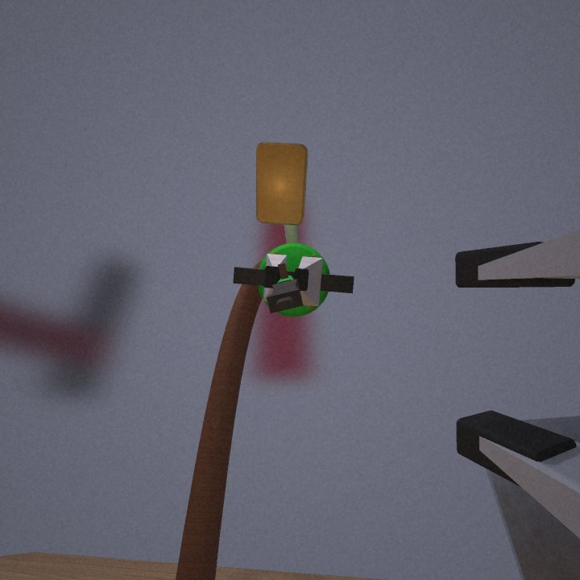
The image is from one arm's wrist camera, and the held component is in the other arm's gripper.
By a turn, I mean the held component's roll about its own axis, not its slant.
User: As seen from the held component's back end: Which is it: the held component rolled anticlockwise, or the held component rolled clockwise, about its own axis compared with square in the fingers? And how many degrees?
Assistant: clockwise, 18°
